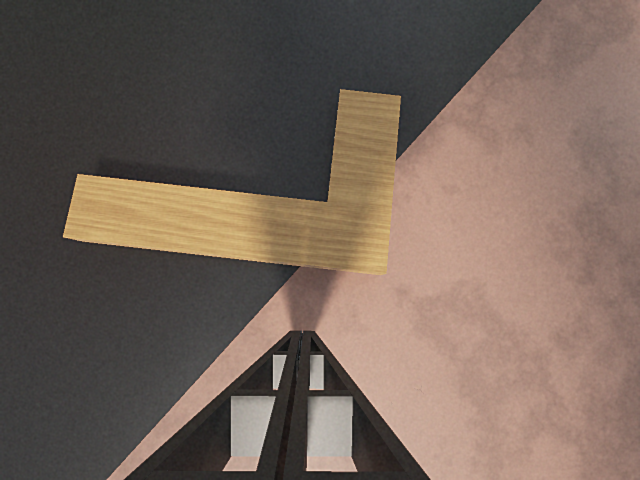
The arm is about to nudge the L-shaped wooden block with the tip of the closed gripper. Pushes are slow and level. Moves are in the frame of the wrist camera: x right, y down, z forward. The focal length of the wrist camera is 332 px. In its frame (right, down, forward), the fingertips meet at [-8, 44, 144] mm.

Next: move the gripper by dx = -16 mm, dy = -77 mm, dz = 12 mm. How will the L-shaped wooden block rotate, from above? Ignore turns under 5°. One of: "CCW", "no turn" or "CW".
CCW

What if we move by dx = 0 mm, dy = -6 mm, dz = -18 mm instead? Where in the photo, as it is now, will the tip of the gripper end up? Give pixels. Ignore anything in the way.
[299, 338]
